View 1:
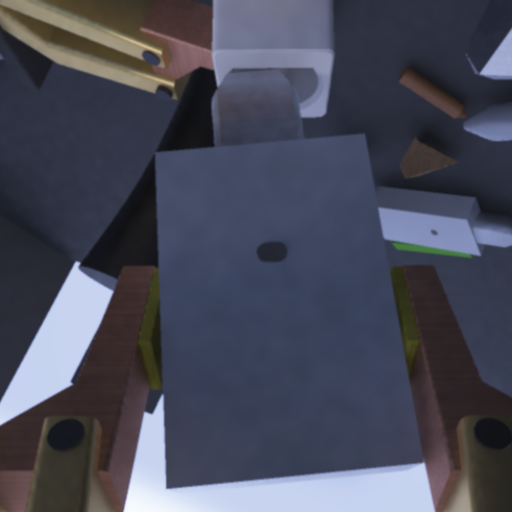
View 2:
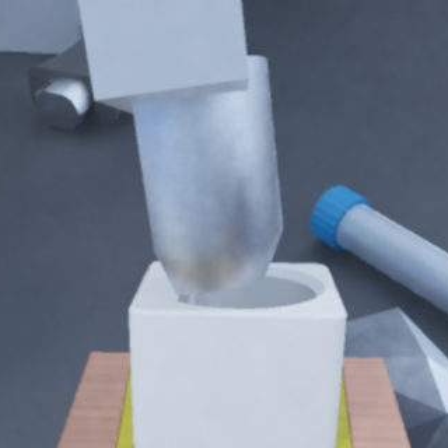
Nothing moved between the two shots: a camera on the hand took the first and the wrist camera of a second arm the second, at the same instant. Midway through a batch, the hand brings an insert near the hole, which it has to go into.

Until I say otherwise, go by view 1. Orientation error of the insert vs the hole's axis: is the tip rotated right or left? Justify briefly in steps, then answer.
Tip at (253,84)
50 mm back along its center line: (278,325)
If it were straight, that would be at (251,337)
The difference has a component of 26.9 px right
At about 5.83 px/mm, that's 26.9 / 5.83 = 4.6 mm
Its rear end leans asin(4.6 / 50) = 5° that way, so its tip points left
So: left
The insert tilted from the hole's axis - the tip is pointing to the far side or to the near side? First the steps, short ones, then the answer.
If it were straight, the insert would be seen about 56° from end-on
It's seen about 48° from end-on
Its rear end leans 56 - 48 = 8° to the near side, so its tip points to the far side
So: far side
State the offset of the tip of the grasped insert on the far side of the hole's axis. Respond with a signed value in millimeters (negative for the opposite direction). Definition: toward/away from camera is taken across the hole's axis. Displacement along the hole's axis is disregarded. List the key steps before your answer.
View 1: tip at (253,84), hole at (273,87)
View 2: tip at (210,283), hole at (238,284)
Let g be the gap along the axis, d the offset away from view 1's camera, and s the offset to the right in view 1
s ≈ -4.1 mm
In view 1 it looks -0.7 mm out along the axis: 0.84 g + 0.55 d + 0.01 s = -0.7
In view 2 it looks -3.0 mm across the axis (right is positive): 1.0 d + 0.03 s = -3.0
Solving: g = 1.1 mm, d = -2.9 mm
So: -2.9
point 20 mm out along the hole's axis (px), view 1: (273,181)
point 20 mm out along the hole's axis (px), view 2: (242,94)
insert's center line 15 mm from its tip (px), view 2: (192,138)
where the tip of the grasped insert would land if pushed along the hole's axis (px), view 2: (210,293)
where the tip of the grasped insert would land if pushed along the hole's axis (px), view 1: (253,79)
